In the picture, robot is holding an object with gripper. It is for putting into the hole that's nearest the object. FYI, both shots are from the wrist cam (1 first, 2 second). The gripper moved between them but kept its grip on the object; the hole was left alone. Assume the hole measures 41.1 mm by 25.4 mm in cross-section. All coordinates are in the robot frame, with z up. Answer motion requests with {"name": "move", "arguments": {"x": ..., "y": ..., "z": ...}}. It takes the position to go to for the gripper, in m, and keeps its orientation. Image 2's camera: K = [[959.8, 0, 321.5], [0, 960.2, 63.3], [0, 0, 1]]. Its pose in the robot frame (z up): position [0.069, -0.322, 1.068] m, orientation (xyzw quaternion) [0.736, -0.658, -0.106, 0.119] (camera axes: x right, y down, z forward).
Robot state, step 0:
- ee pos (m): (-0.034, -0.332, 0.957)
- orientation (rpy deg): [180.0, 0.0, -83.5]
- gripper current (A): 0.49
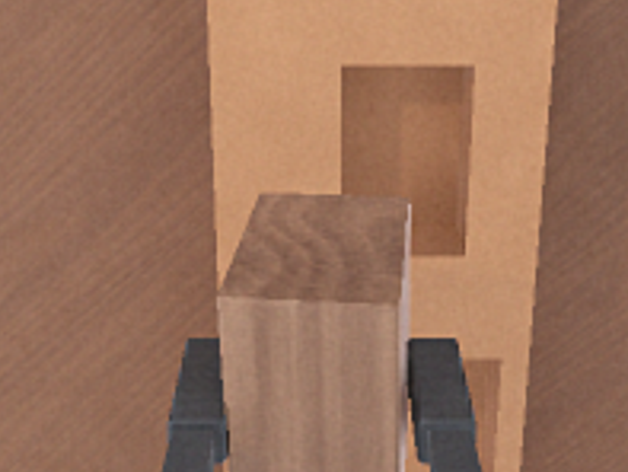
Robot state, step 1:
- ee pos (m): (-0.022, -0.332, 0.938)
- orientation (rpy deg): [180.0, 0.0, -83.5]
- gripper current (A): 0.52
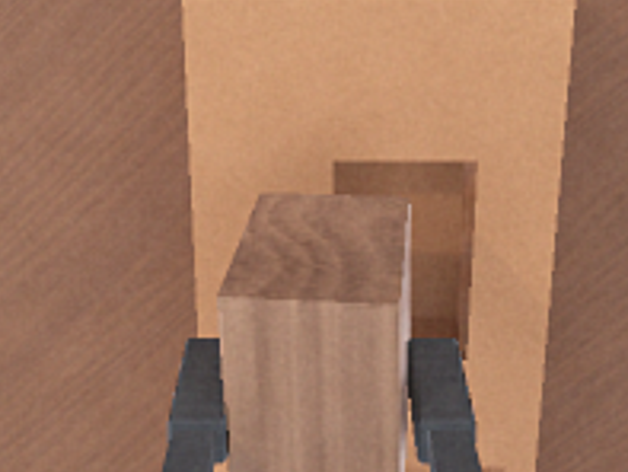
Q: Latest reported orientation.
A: [180.0, 0.0, -83.5]
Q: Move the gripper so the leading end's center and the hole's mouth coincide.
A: {"name": "move", "arguments": {"x": -0.021, "y": -0.344, "z": 0.925}}
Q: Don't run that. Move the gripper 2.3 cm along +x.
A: {"name": "move", "arguments": {"x": 0.001, "y": -0.332, "z": 0.938}}
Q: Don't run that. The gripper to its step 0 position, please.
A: {"name": "move", "arguments": {"x": -0.034, "y": -0.332, "z": 0.957}}
